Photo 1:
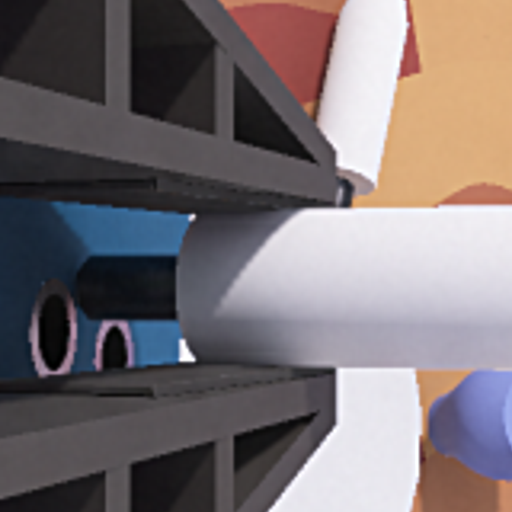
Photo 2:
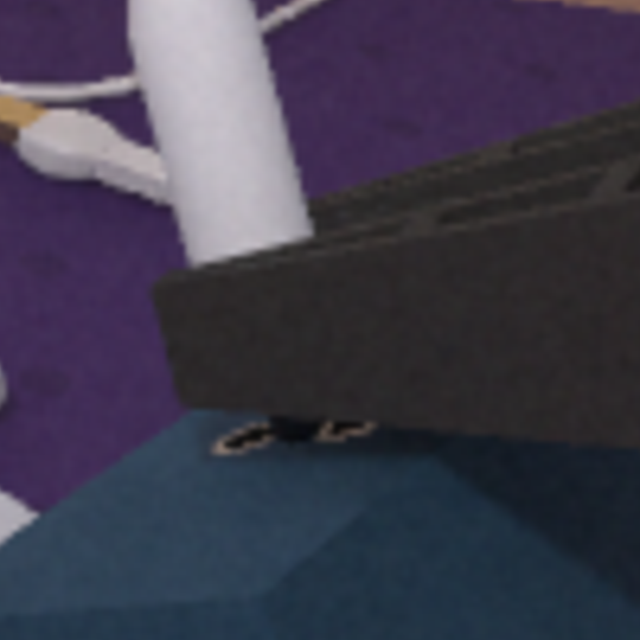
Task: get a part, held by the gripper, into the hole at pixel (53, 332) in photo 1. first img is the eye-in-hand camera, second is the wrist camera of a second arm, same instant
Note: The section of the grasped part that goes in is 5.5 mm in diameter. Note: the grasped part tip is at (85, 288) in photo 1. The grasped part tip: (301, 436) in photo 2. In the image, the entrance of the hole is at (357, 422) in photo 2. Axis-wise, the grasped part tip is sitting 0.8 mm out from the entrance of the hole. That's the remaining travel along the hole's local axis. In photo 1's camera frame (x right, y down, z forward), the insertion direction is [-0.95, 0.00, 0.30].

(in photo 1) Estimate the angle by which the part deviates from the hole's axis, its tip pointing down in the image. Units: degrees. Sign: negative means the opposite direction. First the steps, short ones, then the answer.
Tip at (85, 288)
30 mm back along its center line: (438, 288)
If it were straight, that would be at (445, 289)
The difference has a component of 0.5 px up in the image
At about 13.13 px/mm, that's 0.5 / 13.13 = 0.0 mm
Its rear end leans asin(0.0 / 30) = 0° that way
=> 0
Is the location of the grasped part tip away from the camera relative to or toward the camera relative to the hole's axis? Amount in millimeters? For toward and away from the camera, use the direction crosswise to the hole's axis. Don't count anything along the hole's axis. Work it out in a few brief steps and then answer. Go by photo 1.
Photo 1: tip at (85, 288), hole at (53, 332)
Photo 2: tip at (301, 436), hole at (357, 422)
Let g be the gap along the axis, d the offset away from photo 1's camera, and s the offset downward in photo 1
s ≈ -3.6 mm
In photo 1 it looks 2.5 mm out along the axis: 0.91 g + 0.42 d + 0.01 s = 2.5
In photo 2 it looks -5.5 mm across the axis (right is positive): -0.91 d + 0.41 s = -5.5
Solving: g = 0.7 mm, d = 4.4 mm
=> Away, 4.4 mm
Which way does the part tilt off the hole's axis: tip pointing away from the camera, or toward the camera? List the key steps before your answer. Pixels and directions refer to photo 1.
If it were straight, the part would be seen about 67° from end-on
It's seen about 62° from end-on
Its rear end leans 67 - 62 = 5° toward the camera, so its tip points away from the camera
=> Away
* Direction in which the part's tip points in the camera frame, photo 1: [-0.93, 0.00, 0.38]
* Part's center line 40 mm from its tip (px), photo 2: (196, 41)
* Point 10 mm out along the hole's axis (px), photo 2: (324, 327)
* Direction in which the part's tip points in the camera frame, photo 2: [0.27, 0.95, 0.13]
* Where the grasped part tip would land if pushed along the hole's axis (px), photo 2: (304, 443)
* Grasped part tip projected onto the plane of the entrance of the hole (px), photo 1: (76, 288)
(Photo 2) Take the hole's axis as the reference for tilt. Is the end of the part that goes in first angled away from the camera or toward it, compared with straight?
away
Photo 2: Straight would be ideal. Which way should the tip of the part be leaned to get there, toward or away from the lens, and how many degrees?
Toward the lens, 2°
